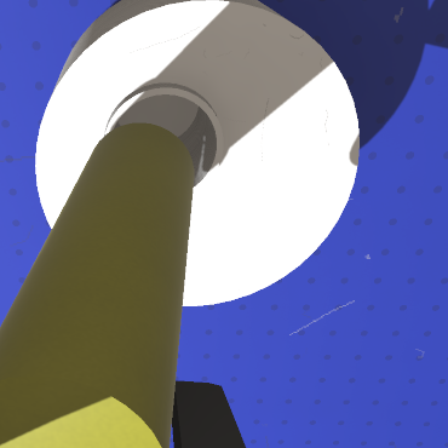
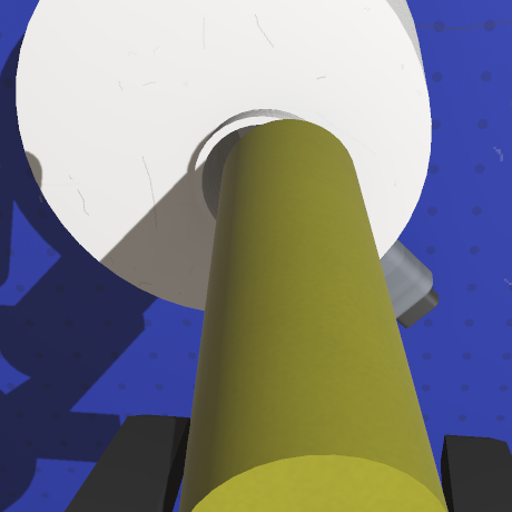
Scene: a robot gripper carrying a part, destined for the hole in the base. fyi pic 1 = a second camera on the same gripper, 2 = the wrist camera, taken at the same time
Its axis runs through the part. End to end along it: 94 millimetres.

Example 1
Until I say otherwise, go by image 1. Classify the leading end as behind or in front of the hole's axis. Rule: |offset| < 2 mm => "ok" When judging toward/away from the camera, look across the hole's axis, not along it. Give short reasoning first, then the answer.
Image 1: leading end at (140, 175), hole at (163, 148)
Image 2: leading end at (289, 185), hole at (267, 188)
Let g be the gap along the axis, d the offset away from image 1's camera, and s the offset to the right in image 1
s ≈ -6.4 mm
In image 1 it looks 5.6 mm out along the axis: 0.33 g + 0.94 d + 0.06 s = 5.6
In image 2 it looks -2.1 mm out along the axis: 0.41 g - 0.81 d + 0.42 s = -2.1
Solving: g = 8.3 mm, d = 3.5 mm
So: behind
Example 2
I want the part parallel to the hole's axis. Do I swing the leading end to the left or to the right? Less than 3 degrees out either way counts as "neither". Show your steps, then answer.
Leading end at (140, 175)
50 mm back along its center line: (110, 276)
If it were straight, that would be at (145, 277)
The difference has a component of 34.7 px to the left
At about 5.46 px/mm, that's 34.7 / 5.46 = 6.4 mm
Its back end leans asin(6.4 / 50) = 7° that way, so its leading end points to the right
So: left
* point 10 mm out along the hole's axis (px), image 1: (165, 162)
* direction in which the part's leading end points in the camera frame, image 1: [0.17, -0.52, 0.84]
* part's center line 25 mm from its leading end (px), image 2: (293, 240)
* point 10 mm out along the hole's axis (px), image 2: (260, 207)
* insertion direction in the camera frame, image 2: [0.04, -0.52, 0.85]
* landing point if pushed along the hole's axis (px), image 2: (293, 169)
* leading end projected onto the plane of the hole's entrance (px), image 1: (139, 163)
